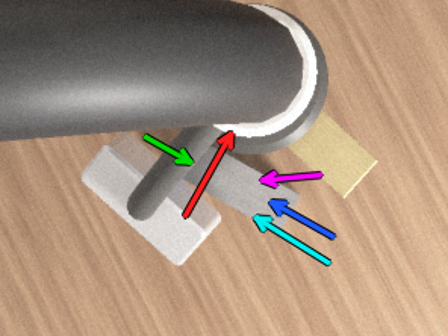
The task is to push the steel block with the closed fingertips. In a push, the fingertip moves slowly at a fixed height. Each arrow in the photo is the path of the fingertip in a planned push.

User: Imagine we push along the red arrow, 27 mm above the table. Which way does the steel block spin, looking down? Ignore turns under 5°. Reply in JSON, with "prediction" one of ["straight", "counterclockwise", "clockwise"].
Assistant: {"prediction": "clockwise"}
